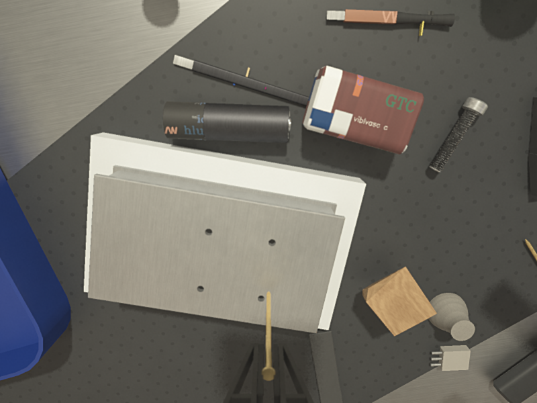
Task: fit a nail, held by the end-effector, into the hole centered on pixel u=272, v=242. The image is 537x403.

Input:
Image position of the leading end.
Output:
(268, 291)

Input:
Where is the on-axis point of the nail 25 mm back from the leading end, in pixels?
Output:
(268, 313)

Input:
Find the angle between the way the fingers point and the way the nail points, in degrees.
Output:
5°

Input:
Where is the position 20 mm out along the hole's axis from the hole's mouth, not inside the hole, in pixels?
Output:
(272, 258)

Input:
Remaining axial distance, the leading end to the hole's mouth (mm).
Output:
1 mm

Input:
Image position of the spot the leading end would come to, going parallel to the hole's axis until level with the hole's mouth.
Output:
(268, 290)

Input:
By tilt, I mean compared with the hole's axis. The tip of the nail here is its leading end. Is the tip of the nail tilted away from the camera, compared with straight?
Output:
Yes

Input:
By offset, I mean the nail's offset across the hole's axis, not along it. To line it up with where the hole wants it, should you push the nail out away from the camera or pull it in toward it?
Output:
Pull in

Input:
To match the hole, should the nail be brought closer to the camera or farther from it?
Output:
Closer

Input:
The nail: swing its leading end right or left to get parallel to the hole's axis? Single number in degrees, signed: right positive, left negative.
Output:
0
